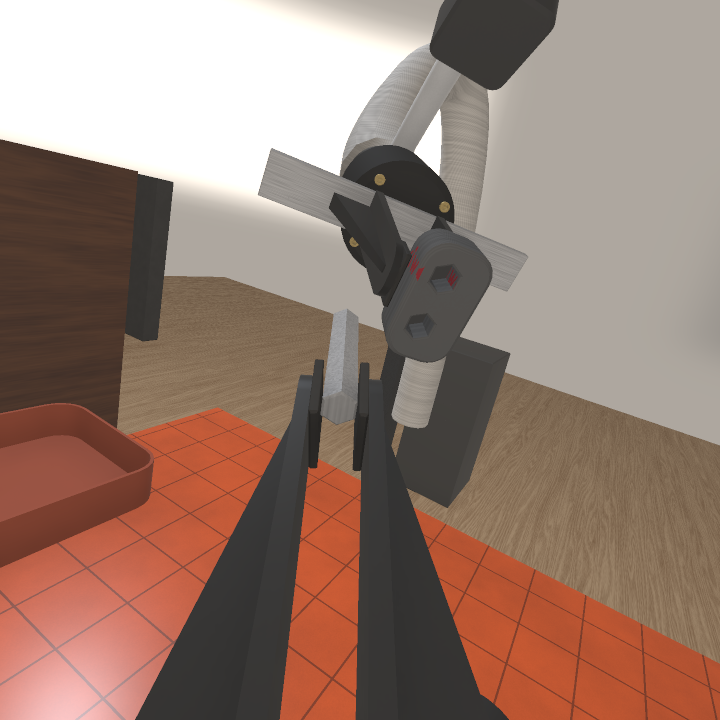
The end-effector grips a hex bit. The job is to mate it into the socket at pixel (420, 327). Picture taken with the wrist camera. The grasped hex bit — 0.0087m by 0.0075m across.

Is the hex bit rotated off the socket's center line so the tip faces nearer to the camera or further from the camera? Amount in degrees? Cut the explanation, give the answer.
Further, 5.8°

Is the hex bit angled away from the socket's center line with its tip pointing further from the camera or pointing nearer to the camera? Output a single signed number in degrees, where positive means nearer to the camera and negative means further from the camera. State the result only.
-5.8

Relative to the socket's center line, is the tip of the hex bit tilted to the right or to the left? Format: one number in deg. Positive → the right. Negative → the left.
2.3

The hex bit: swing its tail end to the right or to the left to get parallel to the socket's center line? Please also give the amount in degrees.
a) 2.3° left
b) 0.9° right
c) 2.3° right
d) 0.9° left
c

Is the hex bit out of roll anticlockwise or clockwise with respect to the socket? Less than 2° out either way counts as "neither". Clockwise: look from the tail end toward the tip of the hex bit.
Anticlockwise

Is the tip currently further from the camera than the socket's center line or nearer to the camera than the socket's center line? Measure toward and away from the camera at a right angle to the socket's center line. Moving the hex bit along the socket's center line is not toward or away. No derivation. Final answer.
Nearer

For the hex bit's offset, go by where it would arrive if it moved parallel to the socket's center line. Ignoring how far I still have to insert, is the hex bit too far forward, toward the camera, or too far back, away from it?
It's too far forward.
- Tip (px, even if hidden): (345, 321)
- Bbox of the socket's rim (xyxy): [406, 315, 433, 339]
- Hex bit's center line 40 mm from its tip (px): (340, 386)
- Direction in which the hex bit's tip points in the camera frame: [0.00, -0.45, 0.89]
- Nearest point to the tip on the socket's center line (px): (422, 332)
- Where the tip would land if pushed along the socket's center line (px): (344, 315)
